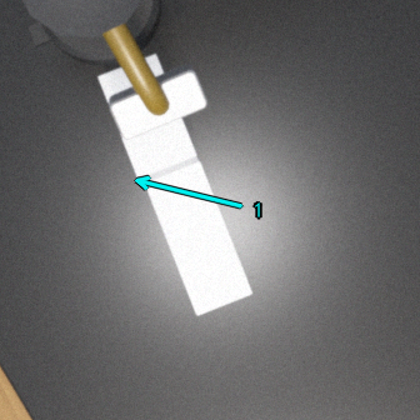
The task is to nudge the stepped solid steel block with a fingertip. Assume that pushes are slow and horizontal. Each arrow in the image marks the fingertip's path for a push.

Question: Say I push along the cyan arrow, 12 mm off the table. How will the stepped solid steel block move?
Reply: It slides, and turns clockwise by about 30° (seen from above).

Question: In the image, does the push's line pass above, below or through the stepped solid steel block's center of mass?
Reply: Below it

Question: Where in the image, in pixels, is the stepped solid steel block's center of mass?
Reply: (162, 149)

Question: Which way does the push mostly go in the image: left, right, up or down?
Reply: left

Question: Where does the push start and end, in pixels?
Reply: From (240, 205) to (137, 180)
